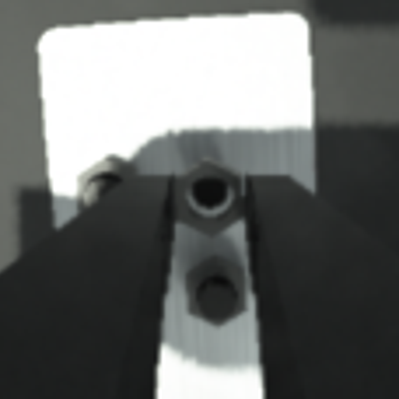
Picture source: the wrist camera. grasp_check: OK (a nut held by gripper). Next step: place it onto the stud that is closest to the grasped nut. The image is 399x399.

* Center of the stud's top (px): (210, 190)
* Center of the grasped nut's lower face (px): (209, 193)
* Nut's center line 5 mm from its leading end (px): (209, 198)
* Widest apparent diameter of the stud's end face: 39 px
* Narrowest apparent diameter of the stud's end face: 38 px
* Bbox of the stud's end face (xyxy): [190, 171, 229, 209]
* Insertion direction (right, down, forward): [0.00, -0.20, 0.98]
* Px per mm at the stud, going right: 5.0
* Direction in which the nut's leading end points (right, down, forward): [0.00, -0.19, 0.98]
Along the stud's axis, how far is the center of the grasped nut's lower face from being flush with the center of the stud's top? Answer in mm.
Can't tell exactly when looking along the axis: about 0 to 12 mm. A side view would settle it.
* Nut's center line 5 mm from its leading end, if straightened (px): (209, 198)
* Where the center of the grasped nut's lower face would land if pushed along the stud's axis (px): (210, 190)
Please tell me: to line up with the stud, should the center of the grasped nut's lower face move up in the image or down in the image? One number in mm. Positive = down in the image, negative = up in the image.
0.0
